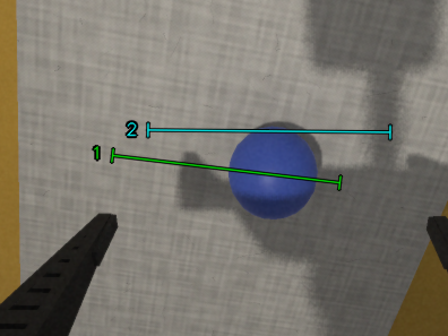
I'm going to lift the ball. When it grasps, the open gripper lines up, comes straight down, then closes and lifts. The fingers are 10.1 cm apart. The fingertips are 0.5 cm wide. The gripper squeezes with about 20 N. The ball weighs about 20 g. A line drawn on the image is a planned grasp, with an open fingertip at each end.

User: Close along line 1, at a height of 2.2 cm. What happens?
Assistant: It's held firmly, and lifts cleanly.
